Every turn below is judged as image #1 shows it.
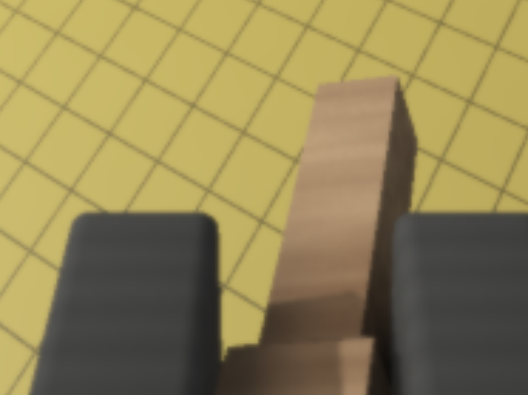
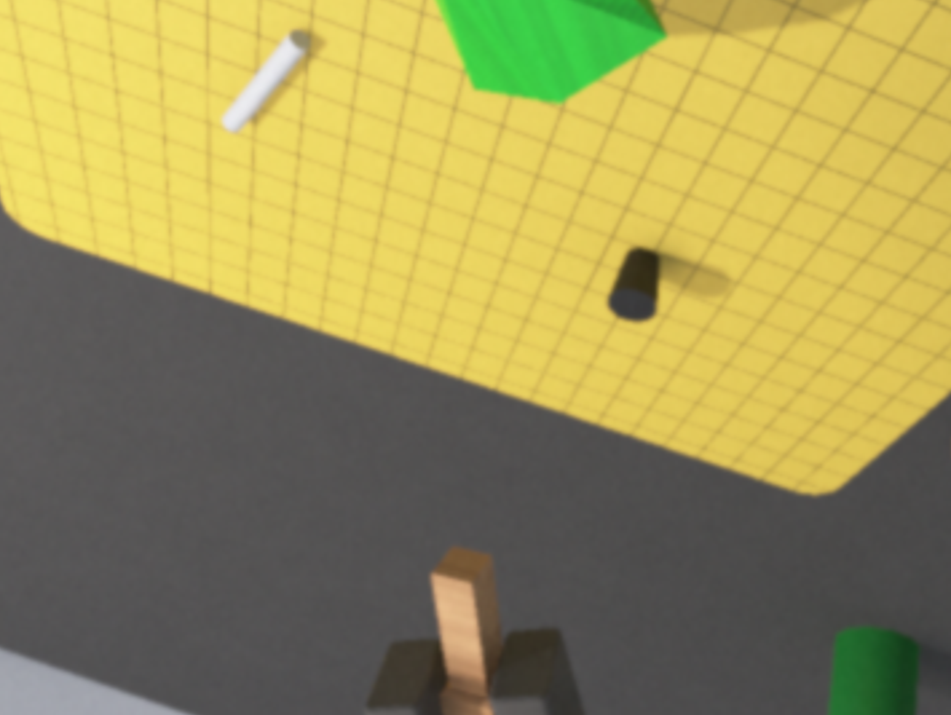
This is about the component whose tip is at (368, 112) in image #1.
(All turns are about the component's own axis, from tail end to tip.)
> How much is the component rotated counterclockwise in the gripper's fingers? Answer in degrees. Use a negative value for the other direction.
+16.1
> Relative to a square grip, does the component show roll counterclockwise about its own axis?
Yes
